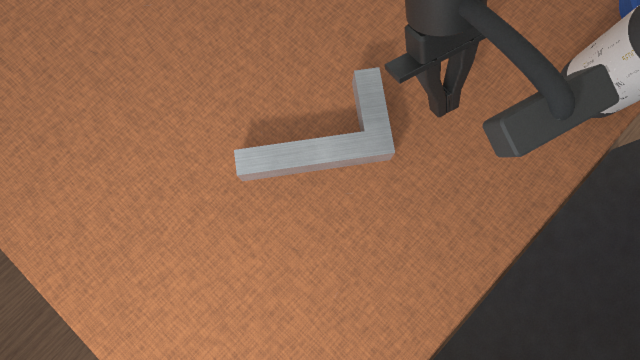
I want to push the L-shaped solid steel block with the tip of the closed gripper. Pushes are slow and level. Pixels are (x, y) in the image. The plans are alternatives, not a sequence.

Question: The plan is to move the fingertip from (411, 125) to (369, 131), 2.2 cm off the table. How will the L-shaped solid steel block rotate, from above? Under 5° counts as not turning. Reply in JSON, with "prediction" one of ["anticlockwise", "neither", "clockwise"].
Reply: {"prediction": "neither"}

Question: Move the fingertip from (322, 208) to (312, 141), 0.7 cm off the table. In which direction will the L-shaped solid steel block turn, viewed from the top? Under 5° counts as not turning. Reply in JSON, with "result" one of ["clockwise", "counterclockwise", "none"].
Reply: {"result": "clockwise"}

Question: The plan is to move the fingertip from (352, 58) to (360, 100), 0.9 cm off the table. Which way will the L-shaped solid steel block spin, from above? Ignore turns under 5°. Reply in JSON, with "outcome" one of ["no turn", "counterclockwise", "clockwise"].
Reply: {"outcome": "clockwise"}

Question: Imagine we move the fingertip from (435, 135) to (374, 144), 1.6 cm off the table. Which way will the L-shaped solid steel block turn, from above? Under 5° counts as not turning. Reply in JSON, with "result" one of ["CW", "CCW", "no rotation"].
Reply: {"result": "no rotation"}

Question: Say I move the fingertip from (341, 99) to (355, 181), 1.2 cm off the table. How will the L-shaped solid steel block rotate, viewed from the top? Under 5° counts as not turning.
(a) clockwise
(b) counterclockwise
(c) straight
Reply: a
